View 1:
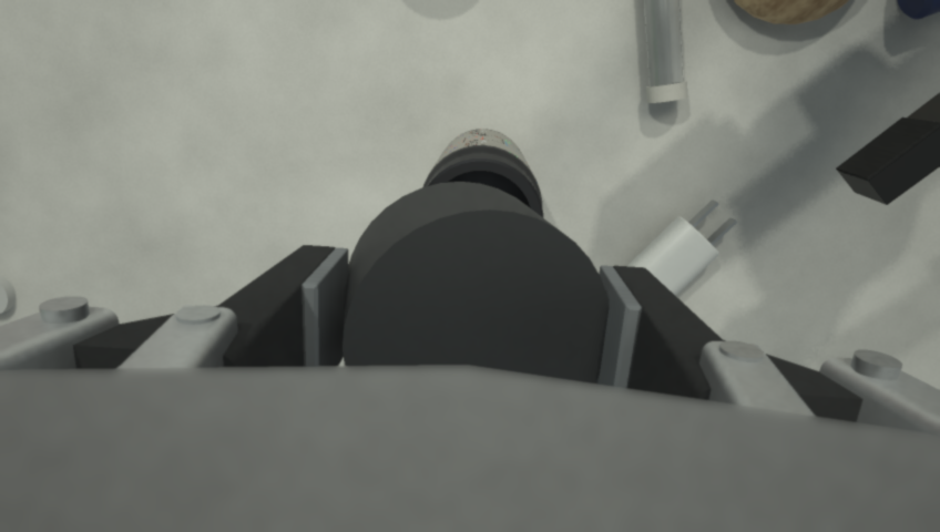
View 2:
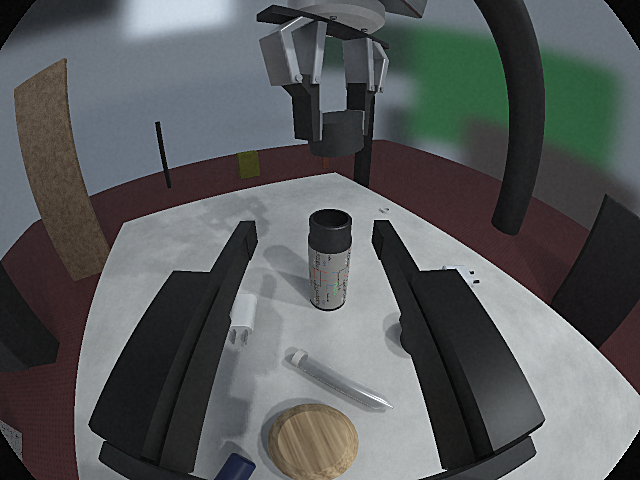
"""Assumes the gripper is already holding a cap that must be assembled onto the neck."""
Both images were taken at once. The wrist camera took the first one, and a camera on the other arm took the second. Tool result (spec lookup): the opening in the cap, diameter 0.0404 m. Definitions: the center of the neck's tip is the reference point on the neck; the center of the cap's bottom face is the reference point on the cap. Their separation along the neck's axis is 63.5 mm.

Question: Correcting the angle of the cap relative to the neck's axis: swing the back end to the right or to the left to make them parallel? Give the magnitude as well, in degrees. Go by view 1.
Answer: 12 degrees left
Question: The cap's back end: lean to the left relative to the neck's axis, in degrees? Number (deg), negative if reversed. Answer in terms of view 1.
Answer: -12
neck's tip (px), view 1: (480, 222)
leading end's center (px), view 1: (455, 289)
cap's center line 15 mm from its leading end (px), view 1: (469, 318)
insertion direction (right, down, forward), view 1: [0.03, -0.29, 0.96]
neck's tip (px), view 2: (330, 217)
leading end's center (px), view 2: (336, 147)
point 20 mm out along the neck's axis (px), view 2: (331, 197)
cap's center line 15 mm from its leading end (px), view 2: (334, 129)
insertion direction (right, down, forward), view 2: [-0.01, 0.83, 0.55]
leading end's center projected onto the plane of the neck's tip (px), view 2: (334, 216)
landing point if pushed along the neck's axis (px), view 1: (466, 220)
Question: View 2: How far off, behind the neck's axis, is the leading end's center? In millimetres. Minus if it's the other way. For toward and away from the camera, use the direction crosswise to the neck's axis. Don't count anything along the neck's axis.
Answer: 3
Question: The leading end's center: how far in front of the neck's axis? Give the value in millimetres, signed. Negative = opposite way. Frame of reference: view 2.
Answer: -3
